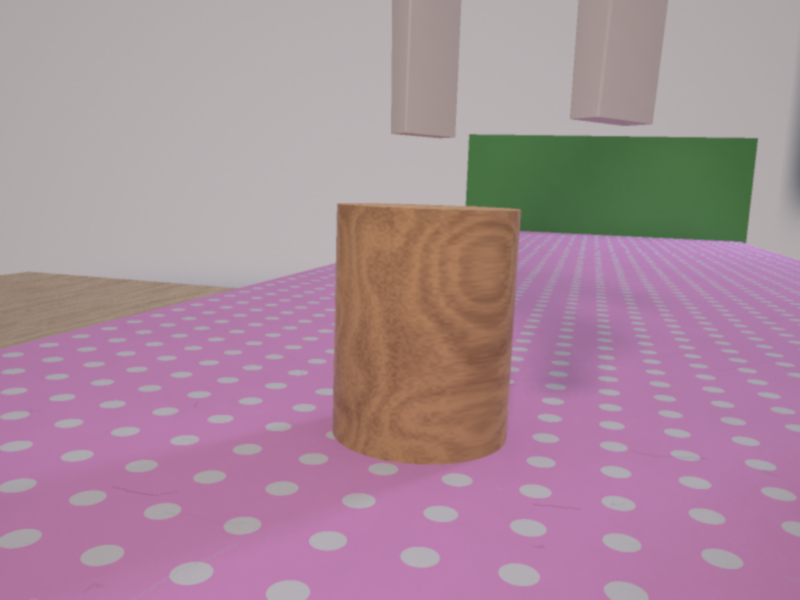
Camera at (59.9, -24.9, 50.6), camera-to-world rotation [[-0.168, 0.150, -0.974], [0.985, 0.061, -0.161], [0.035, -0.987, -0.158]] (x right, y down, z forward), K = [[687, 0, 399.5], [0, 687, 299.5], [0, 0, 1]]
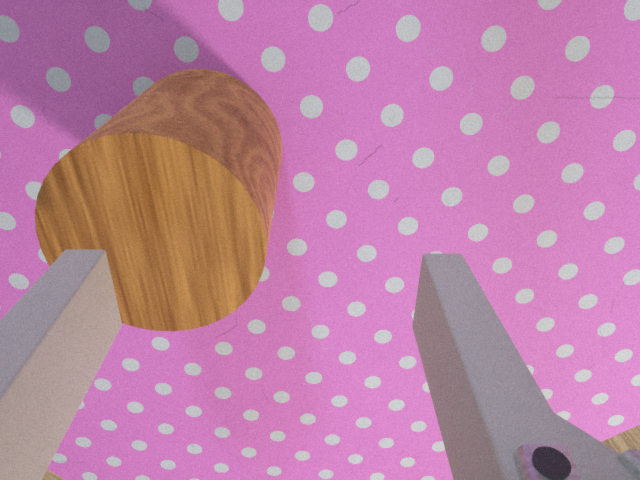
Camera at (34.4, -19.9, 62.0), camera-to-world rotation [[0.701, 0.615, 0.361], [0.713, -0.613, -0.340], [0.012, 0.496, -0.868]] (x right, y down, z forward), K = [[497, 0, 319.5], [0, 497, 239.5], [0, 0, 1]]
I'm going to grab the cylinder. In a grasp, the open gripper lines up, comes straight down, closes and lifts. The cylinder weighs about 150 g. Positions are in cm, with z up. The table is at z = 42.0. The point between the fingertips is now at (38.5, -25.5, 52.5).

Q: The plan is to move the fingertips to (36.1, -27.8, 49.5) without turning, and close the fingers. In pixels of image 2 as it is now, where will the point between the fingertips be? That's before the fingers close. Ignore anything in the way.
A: (158, 227)

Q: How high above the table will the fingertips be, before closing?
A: 7.5 cm

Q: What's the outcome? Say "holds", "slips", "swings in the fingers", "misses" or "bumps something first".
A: holds

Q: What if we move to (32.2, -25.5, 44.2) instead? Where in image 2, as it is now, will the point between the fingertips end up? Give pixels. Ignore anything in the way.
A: (148, 37)

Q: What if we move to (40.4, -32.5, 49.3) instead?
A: (179, 385)

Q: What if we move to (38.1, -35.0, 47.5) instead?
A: (102, 351)
